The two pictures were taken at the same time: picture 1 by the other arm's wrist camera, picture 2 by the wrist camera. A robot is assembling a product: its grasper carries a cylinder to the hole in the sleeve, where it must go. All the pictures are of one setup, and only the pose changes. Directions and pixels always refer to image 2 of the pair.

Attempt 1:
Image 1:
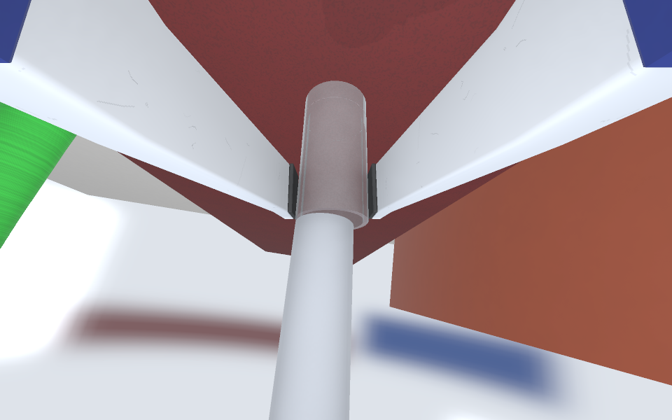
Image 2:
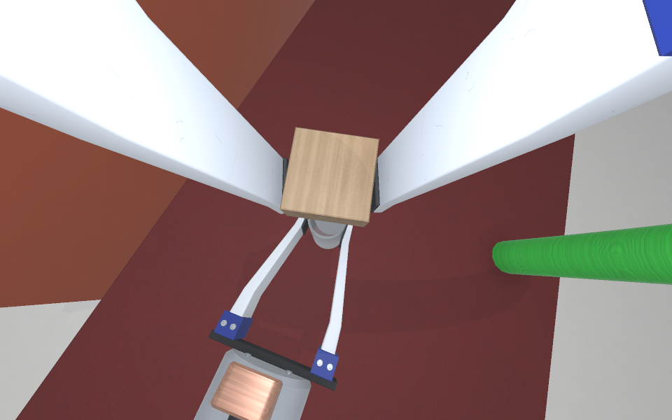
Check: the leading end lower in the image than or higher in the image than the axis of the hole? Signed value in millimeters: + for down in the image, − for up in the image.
-0.2
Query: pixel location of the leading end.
(331,218)
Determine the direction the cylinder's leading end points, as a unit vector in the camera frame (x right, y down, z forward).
[-0.02, 0.19, 0.98]
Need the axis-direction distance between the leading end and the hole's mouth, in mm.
1.9

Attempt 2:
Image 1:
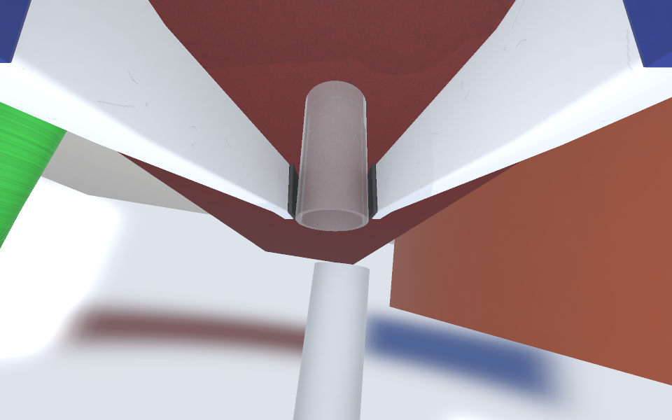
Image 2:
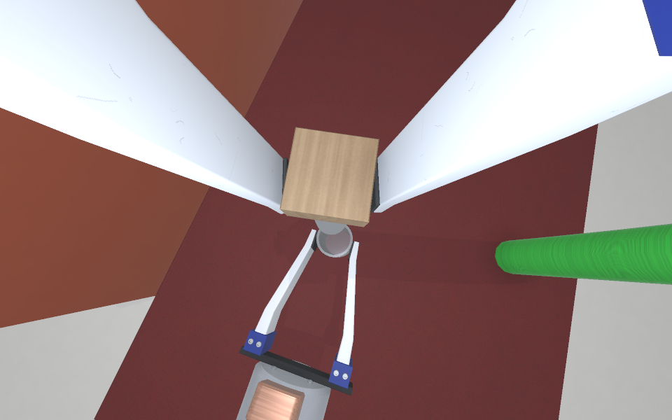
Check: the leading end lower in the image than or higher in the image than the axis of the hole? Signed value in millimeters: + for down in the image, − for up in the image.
-17.2
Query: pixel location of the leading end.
(331,218)
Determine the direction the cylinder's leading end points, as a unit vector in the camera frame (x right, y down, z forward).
[-0.02, 0.19, 0.98]
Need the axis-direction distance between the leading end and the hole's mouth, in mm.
20.7

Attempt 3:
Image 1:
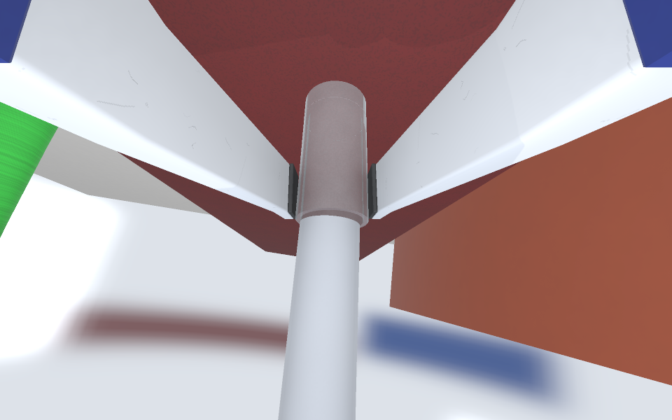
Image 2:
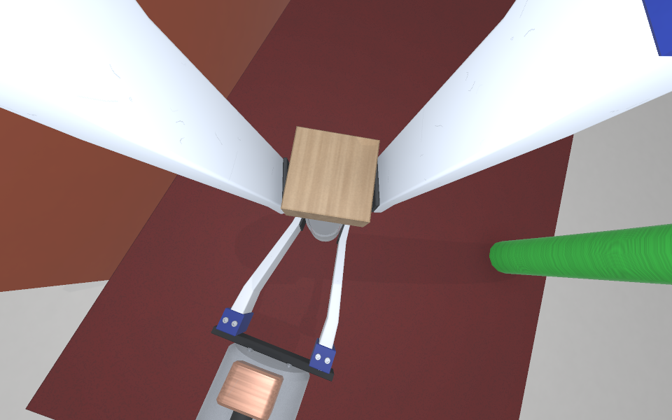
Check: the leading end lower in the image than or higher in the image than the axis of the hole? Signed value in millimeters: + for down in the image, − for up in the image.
2.3
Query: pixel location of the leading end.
(324,219)
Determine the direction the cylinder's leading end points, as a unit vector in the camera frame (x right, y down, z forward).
[-0.07, 0.19, 0.98]
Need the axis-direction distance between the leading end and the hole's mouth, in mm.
2.8

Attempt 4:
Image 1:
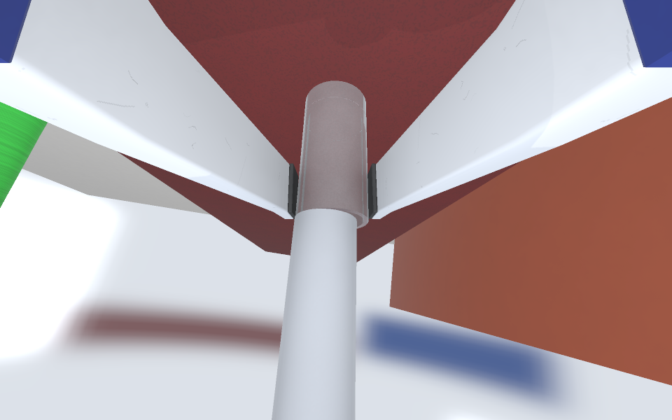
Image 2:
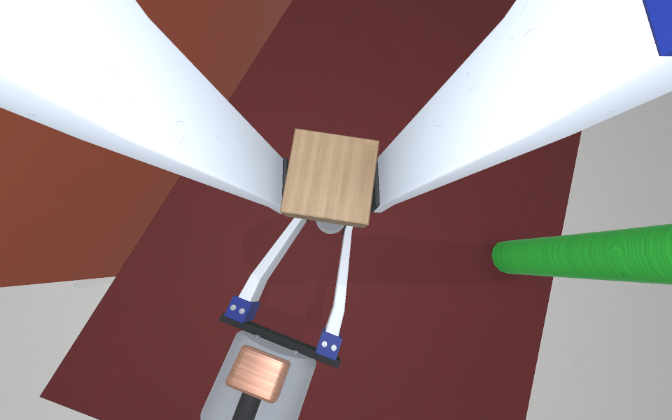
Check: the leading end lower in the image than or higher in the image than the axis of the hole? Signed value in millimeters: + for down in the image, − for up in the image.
7.4
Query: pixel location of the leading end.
(330,214)
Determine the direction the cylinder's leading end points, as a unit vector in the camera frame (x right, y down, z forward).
[-0.02, 0.15, 0.99]
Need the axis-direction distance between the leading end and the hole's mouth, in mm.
2.2
